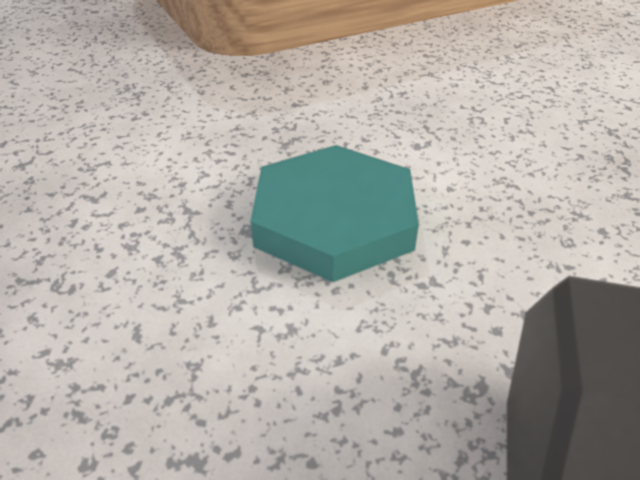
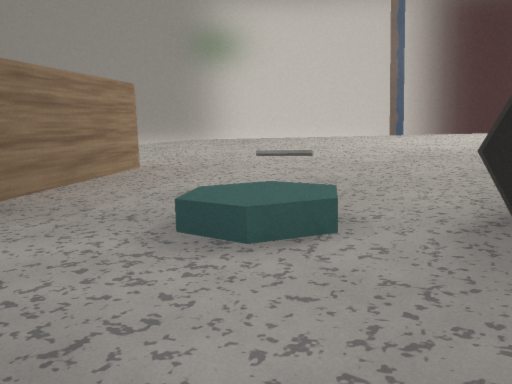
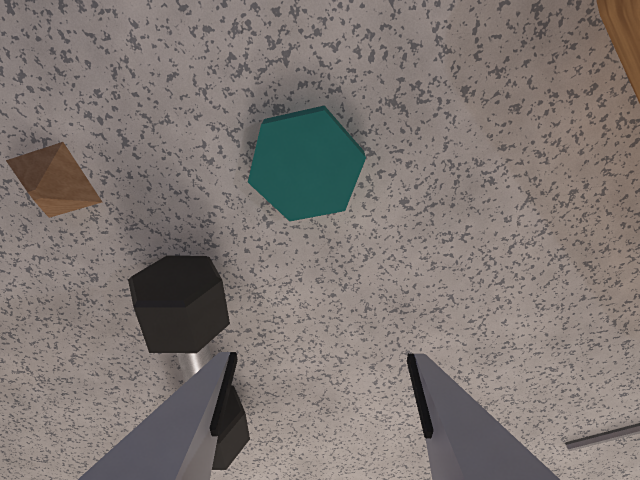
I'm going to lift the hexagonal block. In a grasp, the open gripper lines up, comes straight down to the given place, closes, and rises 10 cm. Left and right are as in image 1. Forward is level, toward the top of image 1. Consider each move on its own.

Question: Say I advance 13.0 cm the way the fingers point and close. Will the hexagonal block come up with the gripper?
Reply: No.

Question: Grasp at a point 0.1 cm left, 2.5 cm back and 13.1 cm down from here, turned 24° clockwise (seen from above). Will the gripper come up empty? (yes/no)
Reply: yes

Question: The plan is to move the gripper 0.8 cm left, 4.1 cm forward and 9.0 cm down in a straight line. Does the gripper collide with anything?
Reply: No.

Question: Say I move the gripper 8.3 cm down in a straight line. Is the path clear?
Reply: Yes
